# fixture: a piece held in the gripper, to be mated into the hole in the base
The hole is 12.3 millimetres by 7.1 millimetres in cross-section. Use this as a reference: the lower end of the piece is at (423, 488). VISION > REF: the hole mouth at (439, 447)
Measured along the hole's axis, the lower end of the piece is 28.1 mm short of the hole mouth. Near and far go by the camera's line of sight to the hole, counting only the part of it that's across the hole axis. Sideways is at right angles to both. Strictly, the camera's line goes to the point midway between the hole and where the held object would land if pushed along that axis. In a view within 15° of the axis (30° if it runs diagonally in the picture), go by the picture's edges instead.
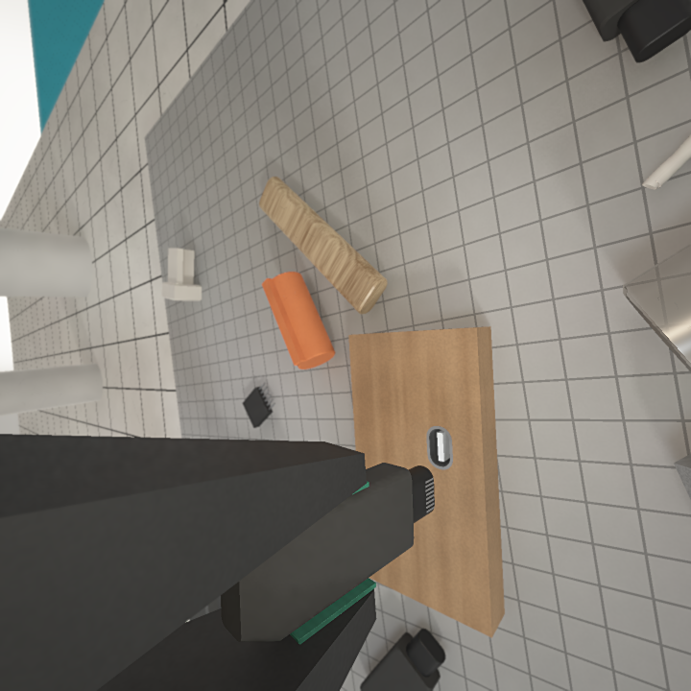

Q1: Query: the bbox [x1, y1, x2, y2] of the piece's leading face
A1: [412, 465, 435, 512]

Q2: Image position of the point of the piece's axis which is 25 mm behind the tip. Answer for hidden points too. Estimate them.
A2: (354, 526)

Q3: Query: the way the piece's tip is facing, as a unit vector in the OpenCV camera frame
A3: [0.71, -0.03, 0.70]

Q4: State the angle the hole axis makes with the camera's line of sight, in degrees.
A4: 32°

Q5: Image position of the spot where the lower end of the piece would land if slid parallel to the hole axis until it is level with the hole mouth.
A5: (468, 455)

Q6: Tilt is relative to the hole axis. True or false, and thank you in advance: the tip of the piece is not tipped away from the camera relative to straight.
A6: True

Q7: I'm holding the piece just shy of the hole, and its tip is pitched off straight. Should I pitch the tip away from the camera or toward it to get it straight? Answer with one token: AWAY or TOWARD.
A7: AWAY

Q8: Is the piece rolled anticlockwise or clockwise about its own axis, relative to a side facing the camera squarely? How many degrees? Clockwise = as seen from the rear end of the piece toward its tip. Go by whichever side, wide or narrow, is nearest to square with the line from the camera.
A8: clockwise, 35°

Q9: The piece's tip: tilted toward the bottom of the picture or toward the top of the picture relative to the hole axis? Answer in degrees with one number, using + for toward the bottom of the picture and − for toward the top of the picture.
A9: +4

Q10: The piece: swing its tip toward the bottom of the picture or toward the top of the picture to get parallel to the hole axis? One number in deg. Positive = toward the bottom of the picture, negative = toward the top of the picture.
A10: -4

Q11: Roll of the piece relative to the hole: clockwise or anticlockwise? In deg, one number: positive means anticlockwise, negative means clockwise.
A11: 0

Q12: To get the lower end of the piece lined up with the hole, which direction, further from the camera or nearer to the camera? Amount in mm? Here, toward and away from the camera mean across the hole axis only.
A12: further, 7.0 mm

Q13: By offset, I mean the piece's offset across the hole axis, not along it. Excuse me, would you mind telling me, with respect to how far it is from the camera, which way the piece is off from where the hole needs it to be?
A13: Too near the camera
